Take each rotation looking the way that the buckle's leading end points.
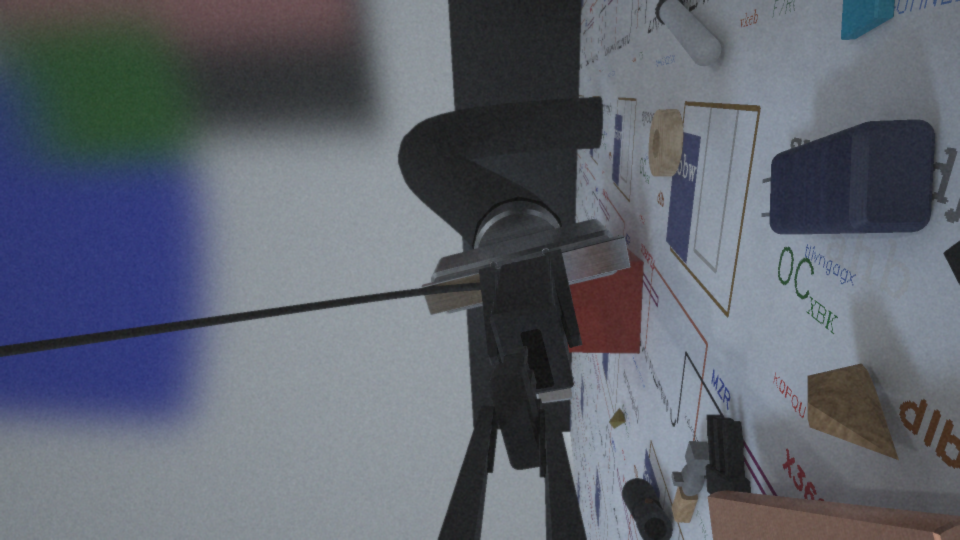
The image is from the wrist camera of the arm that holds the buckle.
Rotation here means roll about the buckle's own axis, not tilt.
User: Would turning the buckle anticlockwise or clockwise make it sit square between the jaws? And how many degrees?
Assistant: 17° clockwise
